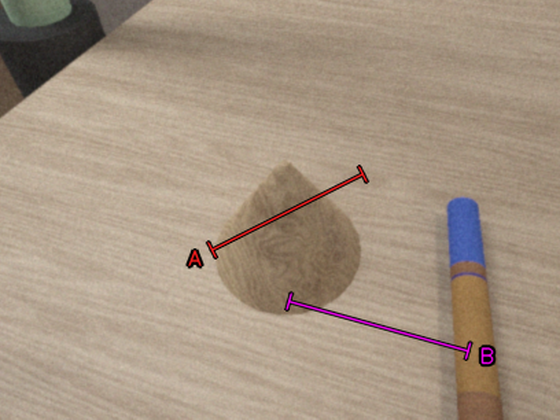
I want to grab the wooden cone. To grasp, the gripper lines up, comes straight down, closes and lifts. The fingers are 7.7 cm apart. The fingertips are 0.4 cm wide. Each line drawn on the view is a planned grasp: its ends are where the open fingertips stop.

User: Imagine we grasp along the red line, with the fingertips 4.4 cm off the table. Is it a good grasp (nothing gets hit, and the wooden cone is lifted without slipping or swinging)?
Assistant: No.
